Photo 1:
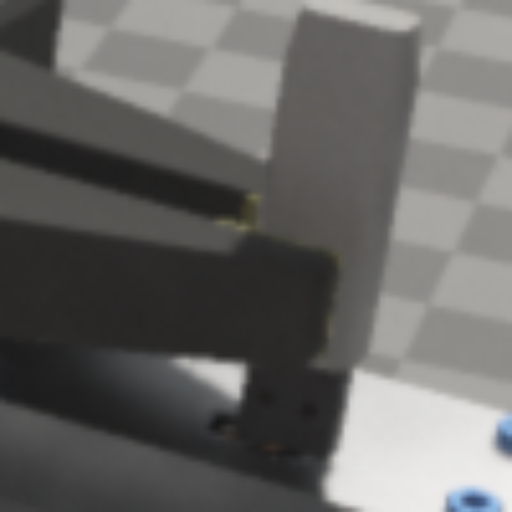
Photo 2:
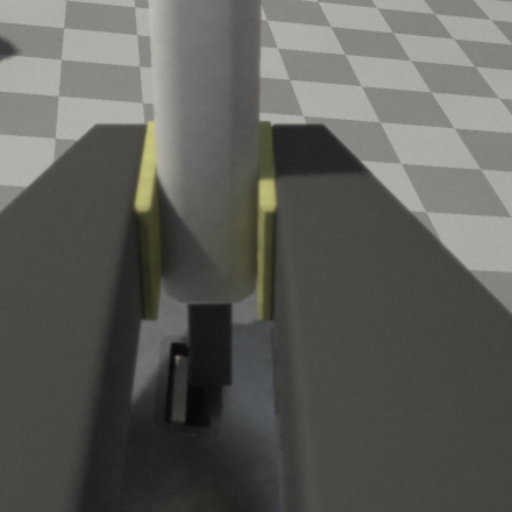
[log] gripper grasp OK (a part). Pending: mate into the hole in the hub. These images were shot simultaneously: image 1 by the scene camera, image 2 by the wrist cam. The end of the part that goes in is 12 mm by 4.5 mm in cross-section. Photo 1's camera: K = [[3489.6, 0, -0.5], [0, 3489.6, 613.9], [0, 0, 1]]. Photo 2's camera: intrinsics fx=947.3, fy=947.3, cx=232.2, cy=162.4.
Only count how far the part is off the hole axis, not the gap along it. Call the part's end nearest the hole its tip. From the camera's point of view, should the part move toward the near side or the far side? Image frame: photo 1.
Toward the far side.
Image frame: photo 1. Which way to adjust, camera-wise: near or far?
Far.
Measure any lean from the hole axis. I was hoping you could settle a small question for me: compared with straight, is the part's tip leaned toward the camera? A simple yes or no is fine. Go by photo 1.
Yes
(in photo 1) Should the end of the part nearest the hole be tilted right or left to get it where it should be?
right
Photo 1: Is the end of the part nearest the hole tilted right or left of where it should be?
left
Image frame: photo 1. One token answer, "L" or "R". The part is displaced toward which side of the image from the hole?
R
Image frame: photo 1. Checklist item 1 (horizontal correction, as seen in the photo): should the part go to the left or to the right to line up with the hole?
Left
